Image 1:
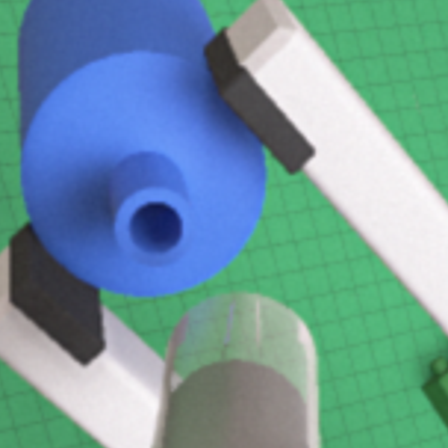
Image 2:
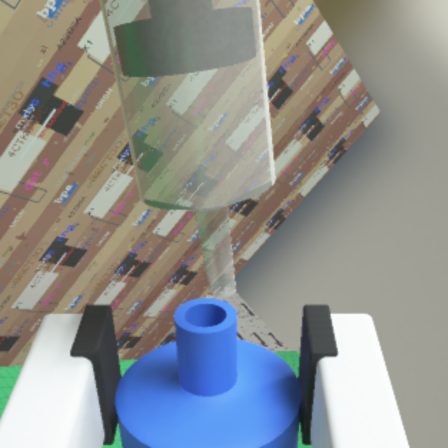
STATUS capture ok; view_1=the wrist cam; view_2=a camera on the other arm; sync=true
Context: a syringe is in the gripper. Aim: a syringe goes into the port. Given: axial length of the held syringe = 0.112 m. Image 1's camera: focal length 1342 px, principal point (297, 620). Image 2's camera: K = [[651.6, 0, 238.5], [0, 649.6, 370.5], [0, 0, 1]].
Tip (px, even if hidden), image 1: (245, 307)
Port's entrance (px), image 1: (156, 228)
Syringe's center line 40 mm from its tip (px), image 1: (236, 439)
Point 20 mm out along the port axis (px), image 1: (168, 281)
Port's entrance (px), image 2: (205, 315)
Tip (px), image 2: (223, 291)
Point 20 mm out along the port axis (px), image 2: (202, 225)
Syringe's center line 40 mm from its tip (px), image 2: (185, 37)
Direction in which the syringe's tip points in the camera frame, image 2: [0.12, 0.84, 0.53]
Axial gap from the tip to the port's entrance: 14.2 mm
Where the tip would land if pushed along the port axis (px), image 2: (224, 356)
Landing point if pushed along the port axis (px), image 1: (232, 269)
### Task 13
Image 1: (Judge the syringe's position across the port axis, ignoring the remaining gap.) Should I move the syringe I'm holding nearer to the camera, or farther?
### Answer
I should move it nearer.
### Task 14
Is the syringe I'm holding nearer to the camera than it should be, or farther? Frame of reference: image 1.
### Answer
It's farther than it should be.
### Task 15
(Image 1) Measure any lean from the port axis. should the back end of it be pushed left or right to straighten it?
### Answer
right
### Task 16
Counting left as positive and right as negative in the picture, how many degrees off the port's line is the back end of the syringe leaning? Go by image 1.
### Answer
9°
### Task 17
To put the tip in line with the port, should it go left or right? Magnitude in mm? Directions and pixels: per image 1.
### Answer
Left, 10.1 mm
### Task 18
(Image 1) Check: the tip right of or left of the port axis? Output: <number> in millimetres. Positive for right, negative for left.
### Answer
+10.1
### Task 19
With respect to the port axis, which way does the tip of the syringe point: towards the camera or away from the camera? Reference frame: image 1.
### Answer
Away
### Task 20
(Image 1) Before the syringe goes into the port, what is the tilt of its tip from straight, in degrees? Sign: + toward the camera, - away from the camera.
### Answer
-3°
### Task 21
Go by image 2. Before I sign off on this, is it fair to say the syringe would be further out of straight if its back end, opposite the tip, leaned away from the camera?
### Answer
Yes
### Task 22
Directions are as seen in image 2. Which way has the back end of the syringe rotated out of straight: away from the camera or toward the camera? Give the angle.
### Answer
Away from the camera, 7°
